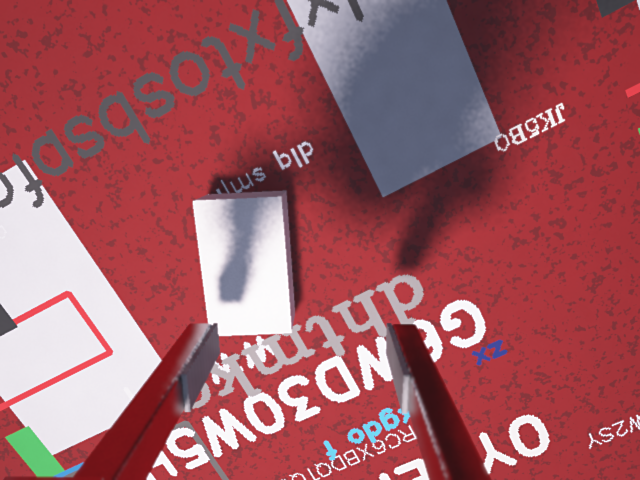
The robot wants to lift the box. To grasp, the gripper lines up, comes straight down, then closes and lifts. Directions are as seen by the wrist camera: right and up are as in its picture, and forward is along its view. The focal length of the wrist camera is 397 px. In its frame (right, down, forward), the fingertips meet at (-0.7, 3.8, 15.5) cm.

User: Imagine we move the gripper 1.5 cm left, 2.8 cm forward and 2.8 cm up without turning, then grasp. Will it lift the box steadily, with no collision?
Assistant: Yes
